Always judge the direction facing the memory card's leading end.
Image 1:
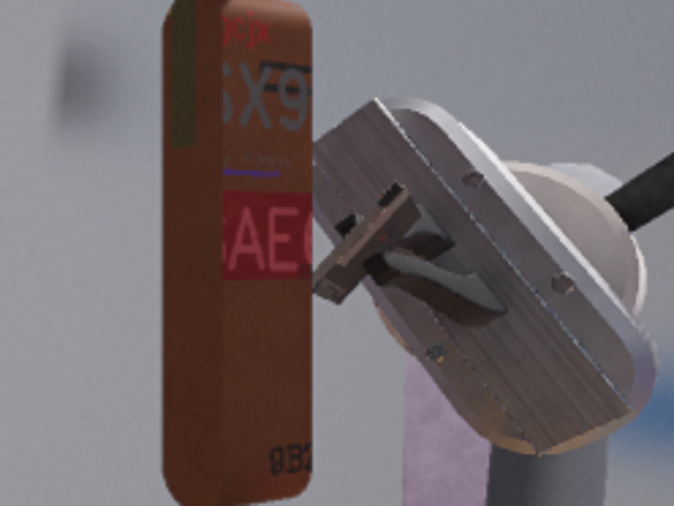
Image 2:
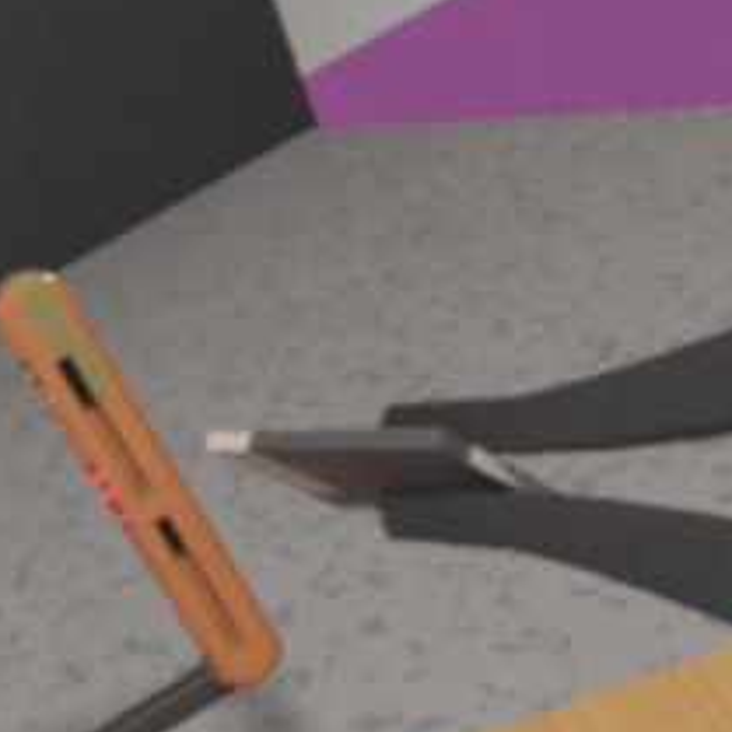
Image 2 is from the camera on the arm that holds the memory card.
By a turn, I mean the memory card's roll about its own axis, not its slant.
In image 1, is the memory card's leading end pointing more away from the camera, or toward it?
toward
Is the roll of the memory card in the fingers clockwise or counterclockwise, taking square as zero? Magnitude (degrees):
counterclockwise, 17°
